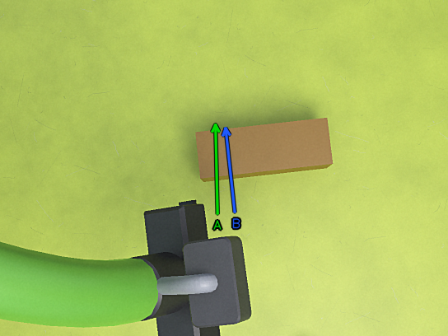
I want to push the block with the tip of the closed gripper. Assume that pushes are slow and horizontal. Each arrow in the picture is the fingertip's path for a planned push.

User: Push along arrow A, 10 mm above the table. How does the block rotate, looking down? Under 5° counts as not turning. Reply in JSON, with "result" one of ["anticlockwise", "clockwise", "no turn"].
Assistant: {"result": "clockwise"}
